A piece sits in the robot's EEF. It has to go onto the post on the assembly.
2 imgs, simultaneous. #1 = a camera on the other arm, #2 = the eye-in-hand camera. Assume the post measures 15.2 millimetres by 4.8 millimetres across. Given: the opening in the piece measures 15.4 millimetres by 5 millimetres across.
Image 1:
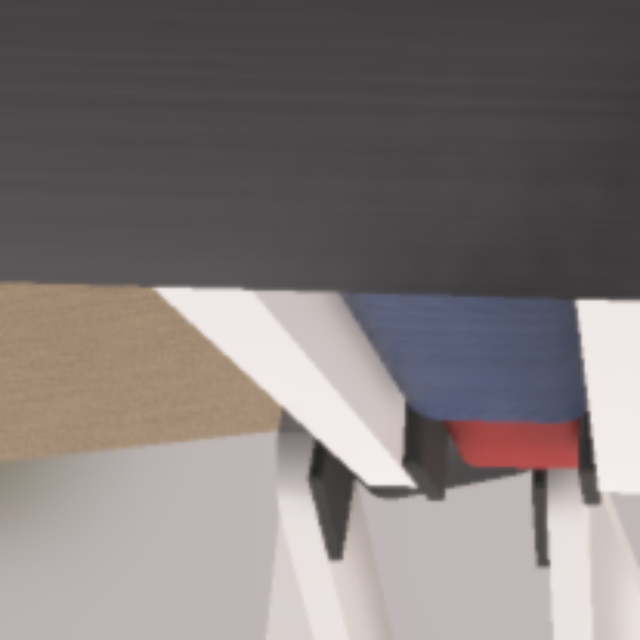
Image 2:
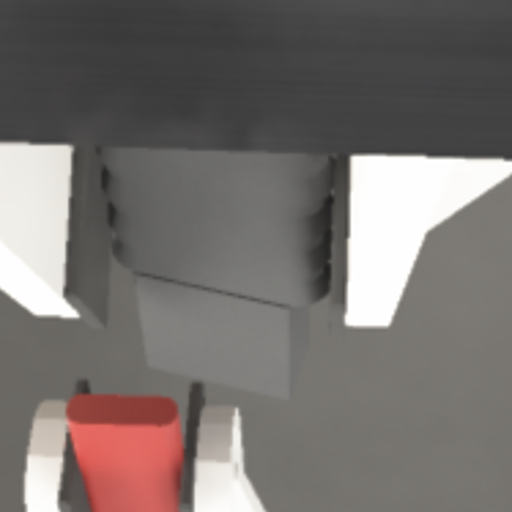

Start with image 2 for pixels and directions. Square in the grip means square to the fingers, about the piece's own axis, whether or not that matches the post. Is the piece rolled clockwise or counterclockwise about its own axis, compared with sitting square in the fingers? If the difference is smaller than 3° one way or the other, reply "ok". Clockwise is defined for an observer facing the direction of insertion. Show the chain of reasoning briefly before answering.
Across its leading end, its midline runs from [158, 338] to [300, 371]
Square in the fingers, that would run from [154, 352] to [303, 357]
So it's rolled about 13° clockwise
Answer: Clockwise
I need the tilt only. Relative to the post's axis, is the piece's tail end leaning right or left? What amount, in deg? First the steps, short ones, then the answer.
Leading end at [229, 354]
30 mm back along its center line: [219, 215]
If it were straight, that would be at [219, 215]
The difference has a component of 0.0 px right
At about 8.34 px/mm, that's 0.0 / 8.34 = 0.0 mm
Its tail end leans asin(0.0 / 30) = 0° that way
Answer: 0°
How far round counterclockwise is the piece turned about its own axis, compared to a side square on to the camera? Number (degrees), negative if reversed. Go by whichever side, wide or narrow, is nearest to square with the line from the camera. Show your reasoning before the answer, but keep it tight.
Across its leading end, its midline runs from [158, 338] to [300, 371]
Square to the camera, that would run from [154, 359] to [303, 349]
So it's rolled about 20° clockwise
Answer: -20
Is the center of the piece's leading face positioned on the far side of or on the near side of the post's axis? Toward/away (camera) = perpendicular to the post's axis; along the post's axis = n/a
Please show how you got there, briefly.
Leading end at [229, 354], post at [121, 410]
Gap along the axis ≈ 2.1 mm
Pushed straight on, it lands at [229, 363]
Its miss has a component of 32.5 px to the far side
Scale that way ≈ 6.1 px/mm
Offset = 32.5 / 6.1 = 5.3 mm
Answer: Far side
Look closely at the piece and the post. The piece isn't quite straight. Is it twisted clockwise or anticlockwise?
clockwise
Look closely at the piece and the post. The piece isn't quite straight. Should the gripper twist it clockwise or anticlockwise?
anticlockwise
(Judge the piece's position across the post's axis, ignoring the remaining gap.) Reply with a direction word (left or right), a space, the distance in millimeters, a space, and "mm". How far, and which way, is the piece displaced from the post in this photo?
right 15.4 mm
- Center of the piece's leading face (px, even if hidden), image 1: [410, 380]
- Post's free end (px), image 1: [524, 447]
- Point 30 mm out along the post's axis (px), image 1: [538, 490]
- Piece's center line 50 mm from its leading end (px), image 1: [455, 459]
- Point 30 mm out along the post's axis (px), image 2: [95, 276]
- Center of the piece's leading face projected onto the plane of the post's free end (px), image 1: [408, 376]
